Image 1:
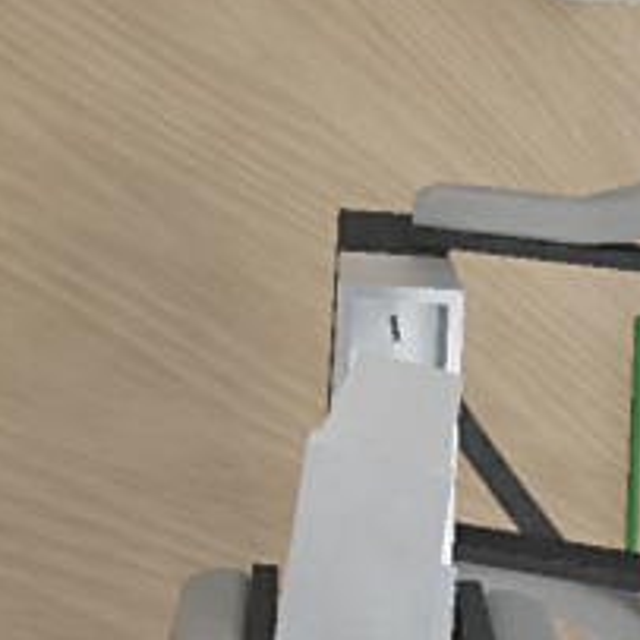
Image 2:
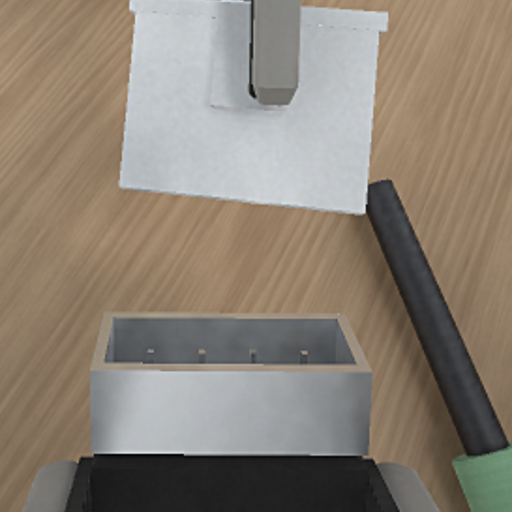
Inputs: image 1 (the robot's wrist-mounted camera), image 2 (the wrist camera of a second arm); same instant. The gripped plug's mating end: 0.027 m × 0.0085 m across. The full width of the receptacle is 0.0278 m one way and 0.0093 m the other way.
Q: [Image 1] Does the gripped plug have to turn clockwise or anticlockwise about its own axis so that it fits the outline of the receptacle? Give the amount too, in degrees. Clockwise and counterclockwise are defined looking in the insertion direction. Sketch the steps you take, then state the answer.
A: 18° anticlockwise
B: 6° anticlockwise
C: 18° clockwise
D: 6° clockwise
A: Across its leading end, its midline runs from x=333, y=520 to x=437, y=550
Matched to the receptacle, that would run from x=332, y=526 to x=438, y=545
So it's rolled about 6° clockwise
Answer: B
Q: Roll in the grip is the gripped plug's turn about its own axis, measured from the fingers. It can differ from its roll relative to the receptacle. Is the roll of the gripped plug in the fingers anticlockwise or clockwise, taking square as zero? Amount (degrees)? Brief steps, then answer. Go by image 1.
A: Across its leading end, its midline runs from x=333, y=520 to x=437, y=550
Square in the fingers, that would run from x=332, y=527 to x=438, y=544
So it's rolled about 6° clockwise
Answer: 6° clockwise
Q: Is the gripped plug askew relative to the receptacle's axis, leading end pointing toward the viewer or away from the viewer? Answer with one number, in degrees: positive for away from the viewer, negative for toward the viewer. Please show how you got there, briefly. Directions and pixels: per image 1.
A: Leading end at x=385, y=535
10 mm back along its center line: x=368, y=602
If it were straight, that would be at x=392, y=618
The difference has a component of 16.4 px toward the viewer
At about 14.78 px/mm, that's 16.4 / 14.78 = 1.1 mm
Its tail end leans asin(1.1 / 10) = 6° that way, so its leading end points away from the viewer
Answer: 6
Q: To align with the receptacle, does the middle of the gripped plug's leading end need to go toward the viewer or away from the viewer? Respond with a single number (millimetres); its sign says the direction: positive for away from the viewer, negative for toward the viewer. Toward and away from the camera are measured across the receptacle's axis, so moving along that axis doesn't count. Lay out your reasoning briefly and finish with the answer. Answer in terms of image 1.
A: Image 1: leading end at x=385, y=535, receptacle at x=393, y=448
Image 2: leading end at x=239, y=196, receptacle at x=227, y=339
Let g be the gap along the axis, d the offset away from image 1's camera, and s the offset to the right in image 1
s ≈ -1.6 mm
In image 1 it looks 6.0 mm out along the axis: 0.44 g + 0.9 d + 0.01 s = 6.0
In image 2 it looks 15.3 mm out along the axis: 0.85 g - 0.12 d - 0.51 s = 15.3
Solving: g = 16.8 mm, d = -1.5 mm
Answer: 1.5
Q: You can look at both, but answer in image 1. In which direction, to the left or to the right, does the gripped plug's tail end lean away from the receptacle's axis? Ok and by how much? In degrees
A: 9° left
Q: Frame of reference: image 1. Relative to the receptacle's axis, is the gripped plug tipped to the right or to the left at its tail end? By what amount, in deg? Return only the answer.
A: 9° left
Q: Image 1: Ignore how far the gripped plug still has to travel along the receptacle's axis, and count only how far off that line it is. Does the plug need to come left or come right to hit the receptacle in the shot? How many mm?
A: Right, 1.6 mm
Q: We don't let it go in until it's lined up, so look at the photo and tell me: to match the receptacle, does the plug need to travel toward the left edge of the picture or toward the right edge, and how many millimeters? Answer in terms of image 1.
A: Toward the right edge, 1.6 mm
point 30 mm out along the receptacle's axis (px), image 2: x=232, y=86
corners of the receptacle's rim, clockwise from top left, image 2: x=113, y=317, x=337, y=319, x=357, y=365, x=103, y=363
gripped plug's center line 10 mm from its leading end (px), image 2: x=247, y=110
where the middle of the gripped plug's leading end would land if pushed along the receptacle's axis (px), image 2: x=237, y=331
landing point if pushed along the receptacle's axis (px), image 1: x=375, y=433
